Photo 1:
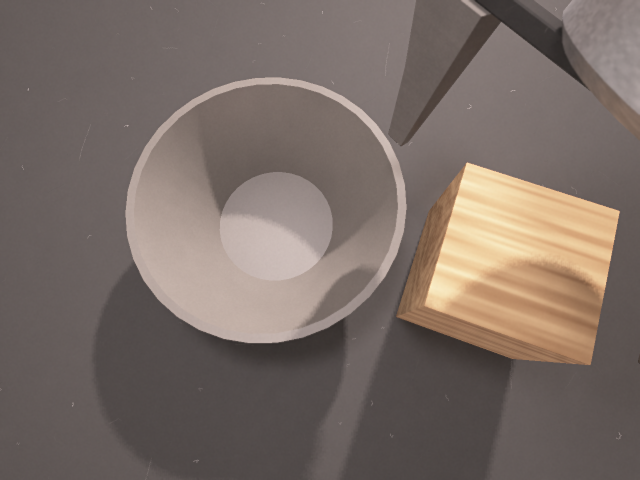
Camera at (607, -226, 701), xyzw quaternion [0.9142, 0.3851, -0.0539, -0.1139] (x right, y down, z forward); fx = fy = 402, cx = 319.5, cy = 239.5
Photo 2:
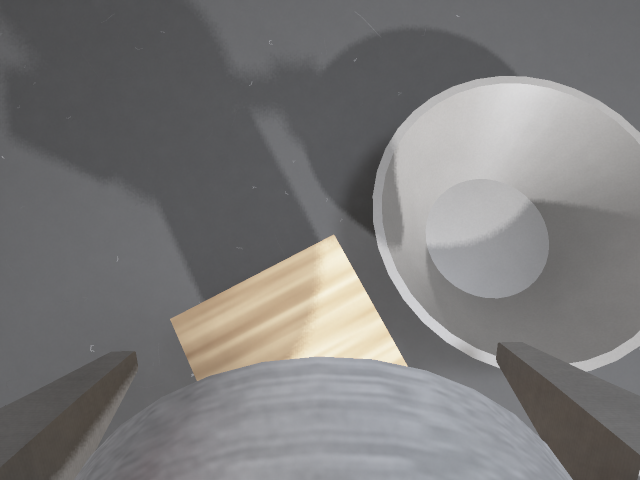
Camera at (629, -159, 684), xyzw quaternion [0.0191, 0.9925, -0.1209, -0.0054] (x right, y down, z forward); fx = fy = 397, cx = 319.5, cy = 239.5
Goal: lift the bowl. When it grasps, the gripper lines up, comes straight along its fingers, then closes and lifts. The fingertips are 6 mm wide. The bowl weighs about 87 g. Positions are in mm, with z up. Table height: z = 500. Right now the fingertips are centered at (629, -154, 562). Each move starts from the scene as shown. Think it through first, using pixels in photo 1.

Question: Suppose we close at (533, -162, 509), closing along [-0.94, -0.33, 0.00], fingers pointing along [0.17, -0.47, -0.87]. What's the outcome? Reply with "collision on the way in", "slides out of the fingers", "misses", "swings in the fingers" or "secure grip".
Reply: Open fingertips: (224, 111) and (405, 193)
Their height above the table: 9 mm
Way in: clear.
The fingers overlap it by 36 mm from their tips.
They meet a corner or a slope.
That's too steep for friction to hold.
Answer: slides out of the fingers

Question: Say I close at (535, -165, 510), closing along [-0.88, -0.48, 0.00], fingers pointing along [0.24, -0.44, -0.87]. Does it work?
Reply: Open fingertips: (215, 128) and (410, 183)
Their height above the table: 10 mm
Way in: clear.
The fingers overlap it by 37 mm from their tips.
They meet a corner or a slope.
That's too steep for friction to hold.
Answer: No.
